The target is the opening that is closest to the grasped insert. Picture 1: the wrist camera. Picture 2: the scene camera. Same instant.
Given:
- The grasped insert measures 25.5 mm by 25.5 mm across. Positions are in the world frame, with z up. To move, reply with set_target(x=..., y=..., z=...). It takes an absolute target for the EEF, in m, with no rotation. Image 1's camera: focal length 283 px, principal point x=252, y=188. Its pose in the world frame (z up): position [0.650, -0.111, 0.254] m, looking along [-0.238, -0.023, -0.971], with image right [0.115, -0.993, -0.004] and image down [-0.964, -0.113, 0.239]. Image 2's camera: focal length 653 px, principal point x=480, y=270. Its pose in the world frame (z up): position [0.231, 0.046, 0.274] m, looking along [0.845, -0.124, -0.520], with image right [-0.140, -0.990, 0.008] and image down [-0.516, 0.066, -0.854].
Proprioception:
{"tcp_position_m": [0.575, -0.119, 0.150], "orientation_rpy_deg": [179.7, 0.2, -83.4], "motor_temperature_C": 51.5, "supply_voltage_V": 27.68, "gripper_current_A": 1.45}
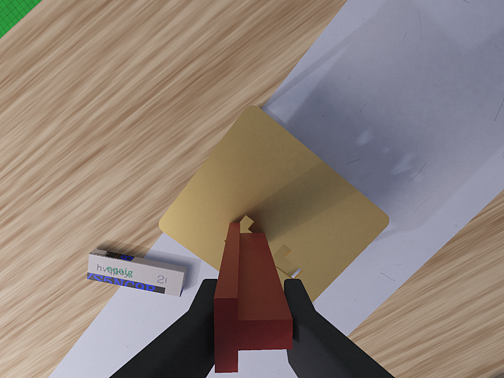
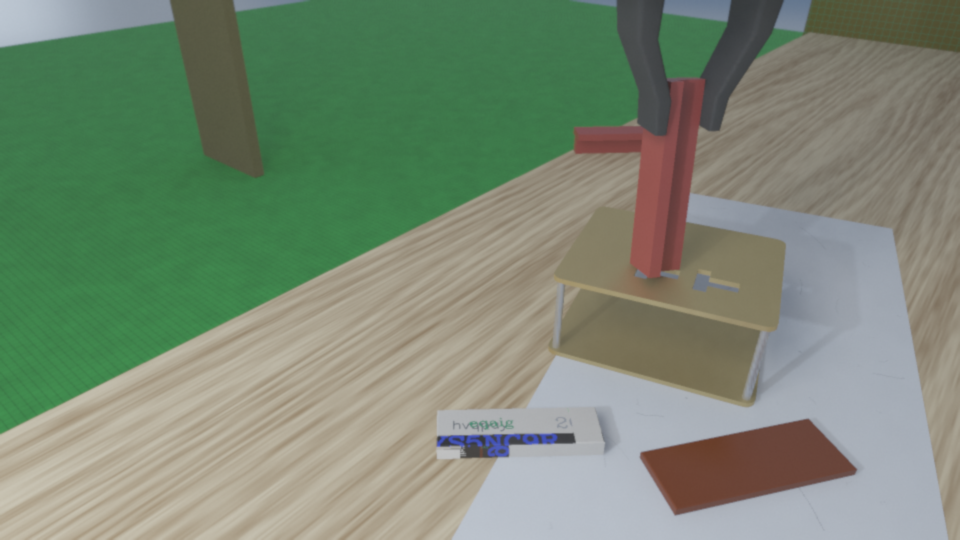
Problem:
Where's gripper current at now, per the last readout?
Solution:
1.45 A
